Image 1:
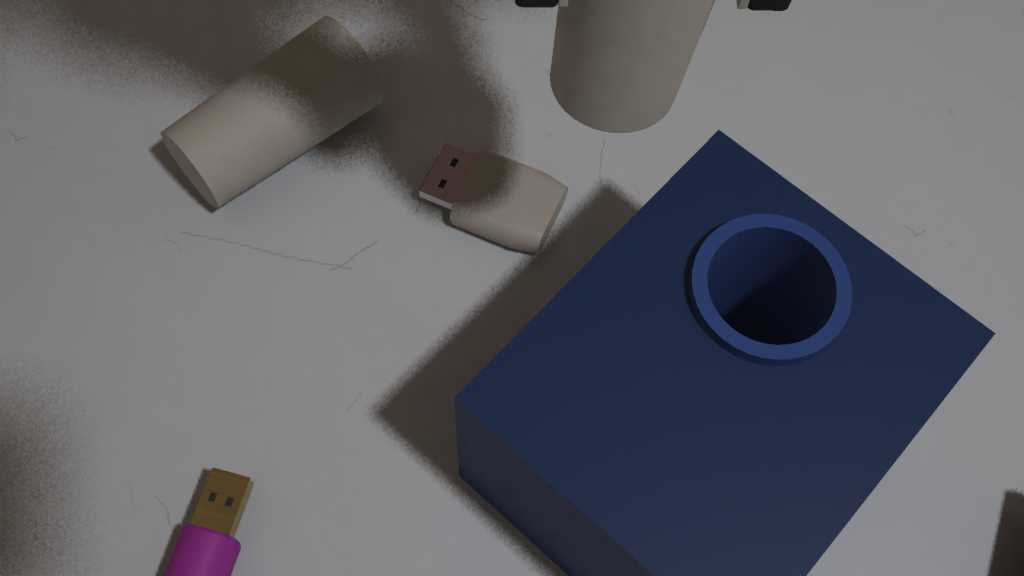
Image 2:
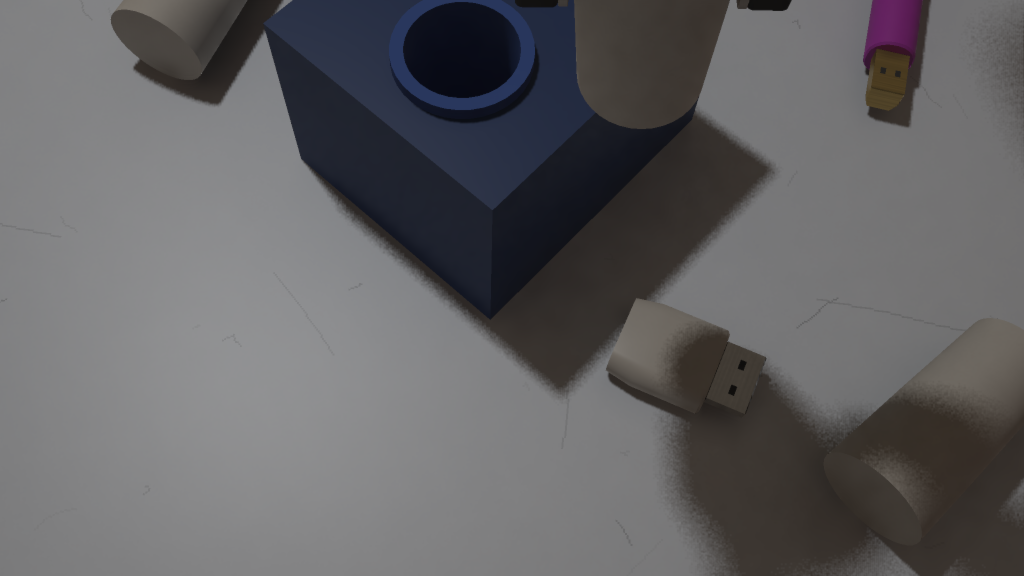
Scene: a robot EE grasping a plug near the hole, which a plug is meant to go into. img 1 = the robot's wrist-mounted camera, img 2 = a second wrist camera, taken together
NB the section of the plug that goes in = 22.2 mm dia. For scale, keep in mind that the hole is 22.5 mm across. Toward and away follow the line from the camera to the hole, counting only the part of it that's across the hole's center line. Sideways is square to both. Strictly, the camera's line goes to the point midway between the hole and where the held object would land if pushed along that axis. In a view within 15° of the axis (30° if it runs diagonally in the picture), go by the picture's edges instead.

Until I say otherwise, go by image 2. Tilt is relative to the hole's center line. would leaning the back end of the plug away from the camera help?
yes

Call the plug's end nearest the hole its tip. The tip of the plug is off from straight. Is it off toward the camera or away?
away

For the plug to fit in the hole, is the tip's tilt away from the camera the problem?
Yes

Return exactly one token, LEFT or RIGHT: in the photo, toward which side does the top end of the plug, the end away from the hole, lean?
LEFT

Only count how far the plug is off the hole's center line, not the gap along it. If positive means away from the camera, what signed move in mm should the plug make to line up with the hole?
+21 mm

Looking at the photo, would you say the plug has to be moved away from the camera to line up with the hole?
Yes

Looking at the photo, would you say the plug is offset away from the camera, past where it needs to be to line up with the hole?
No

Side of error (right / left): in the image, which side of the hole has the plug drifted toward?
Right

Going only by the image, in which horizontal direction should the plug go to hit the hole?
Leftward

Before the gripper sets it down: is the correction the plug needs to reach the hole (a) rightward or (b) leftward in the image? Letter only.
b
